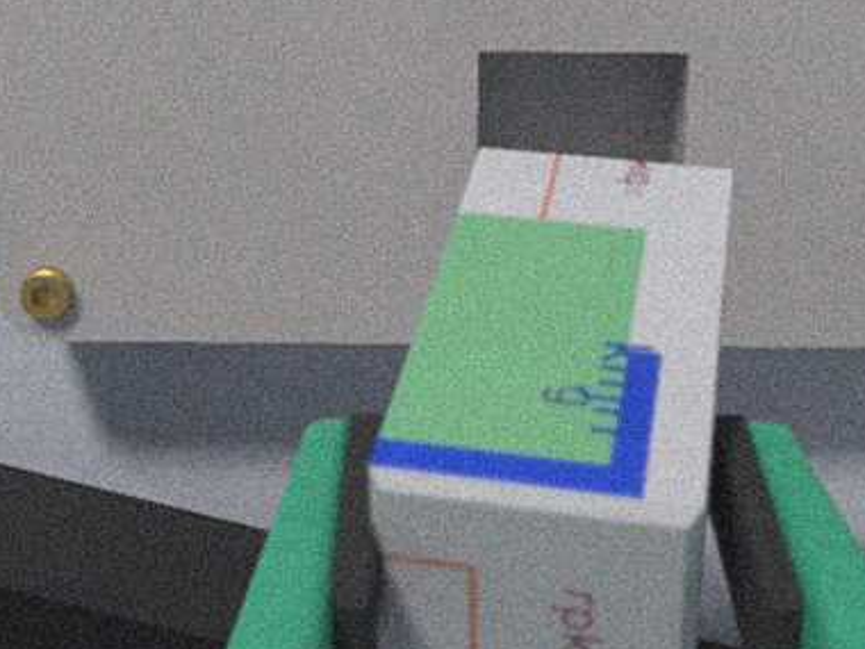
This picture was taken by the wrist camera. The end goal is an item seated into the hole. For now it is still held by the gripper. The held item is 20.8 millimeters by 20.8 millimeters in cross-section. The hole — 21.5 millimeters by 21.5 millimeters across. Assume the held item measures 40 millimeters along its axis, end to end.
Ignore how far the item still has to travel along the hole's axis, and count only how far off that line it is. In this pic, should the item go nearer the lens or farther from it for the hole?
Nearer

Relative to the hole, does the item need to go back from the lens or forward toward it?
Forward toward the lens, 1.0 mm.

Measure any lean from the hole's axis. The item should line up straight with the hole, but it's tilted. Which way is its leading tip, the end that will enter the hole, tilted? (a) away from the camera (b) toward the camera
b

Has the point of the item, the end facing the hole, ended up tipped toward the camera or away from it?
Toward the camera

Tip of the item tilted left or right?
Right

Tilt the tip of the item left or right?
Left
